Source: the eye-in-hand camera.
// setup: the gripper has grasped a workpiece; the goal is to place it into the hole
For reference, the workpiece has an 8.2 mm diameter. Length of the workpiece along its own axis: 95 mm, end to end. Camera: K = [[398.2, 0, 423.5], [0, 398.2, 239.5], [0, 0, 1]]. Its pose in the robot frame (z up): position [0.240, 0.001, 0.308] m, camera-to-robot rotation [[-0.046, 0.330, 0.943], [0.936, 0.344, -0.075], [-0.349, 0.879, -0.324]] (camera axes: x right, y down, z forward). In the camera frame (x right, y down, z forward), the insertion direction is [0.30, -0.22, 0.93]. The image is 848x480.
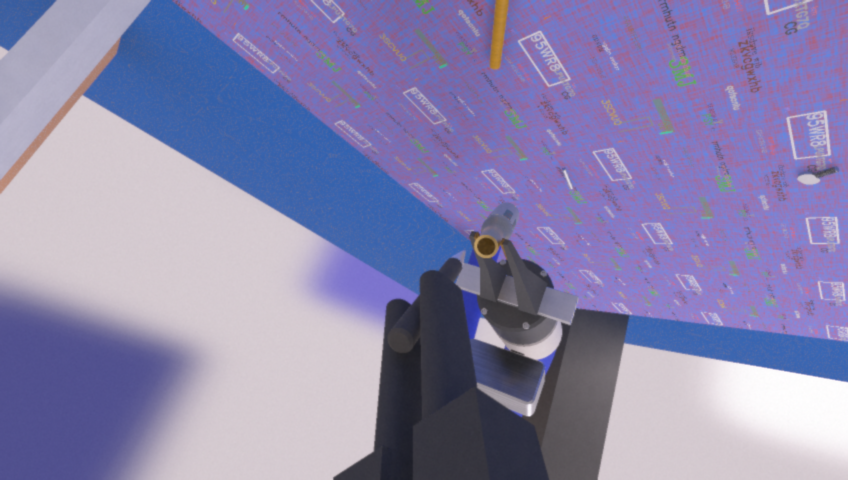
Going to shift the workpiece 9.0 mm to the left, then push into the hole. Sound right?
Not yet. That move goes the wrong way. Tilt the workpiece's back end 2.1° toward the top of the picture, pivoting on its tip. Move the workpiece 9.0 mm to the right. Then push it straight in.
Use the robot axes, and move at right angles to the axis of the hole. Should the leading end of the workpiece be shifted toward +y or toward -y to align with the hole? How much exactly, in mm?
+y, 8.6 mm
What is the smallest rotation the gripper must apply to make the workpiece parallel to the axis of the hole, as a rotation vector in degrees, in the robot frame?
[1, -2, 0]
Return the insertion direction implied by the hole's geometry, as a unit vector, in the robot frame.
[0.79, 0.13, -0.60]
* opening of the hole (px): (486, 246)
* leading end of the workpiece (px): (463, 251)
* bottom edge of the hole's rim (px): (485, 255)
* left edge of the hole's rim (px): (477, 245)
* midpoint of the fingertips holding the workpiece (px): (423, 300)
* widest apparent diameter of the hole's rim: 19 px
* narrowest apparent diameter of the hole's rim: 18 px
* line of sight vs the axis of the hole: 16.2°
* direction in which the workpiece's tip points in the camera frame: [0.29, -0.25, 0.92]
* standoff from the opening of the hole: 15.6 mm
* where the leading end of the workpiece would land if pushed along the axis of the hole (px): (469, 244)
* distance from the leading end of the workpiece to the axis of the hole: 9.1 mm
